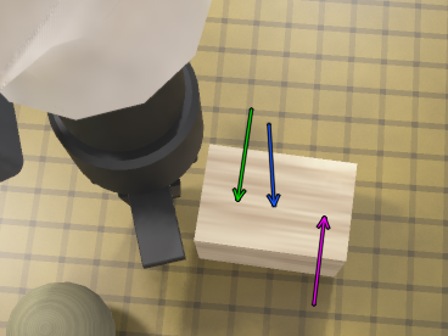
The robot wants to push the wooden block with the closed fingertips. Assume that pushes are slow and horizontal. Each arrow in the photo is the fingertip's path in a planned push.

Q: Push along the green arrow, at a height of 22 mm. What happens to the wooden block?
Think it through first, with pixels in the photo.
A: The push goes from (251, 109) to (237, 199).
In the photo, it goes mostly down.
The center of mass is at (274, 213).
The push's line passes left of the center of mass.
Pushing down, left of the center of mass, turns it counterclockwise.
Answer: It slides, and turns counterclockwise by about 35° (seen from above).
